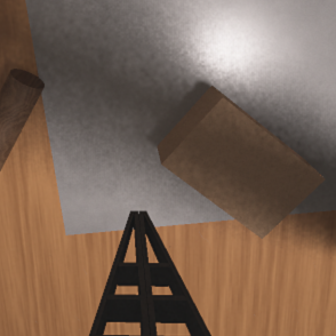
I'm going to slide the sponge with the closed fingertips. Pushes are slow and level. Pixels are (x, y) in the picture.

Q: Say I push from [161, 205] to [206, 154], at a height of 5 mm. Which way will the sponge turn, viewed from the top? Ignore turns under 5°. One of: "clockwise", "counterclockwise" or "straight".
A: clockwise
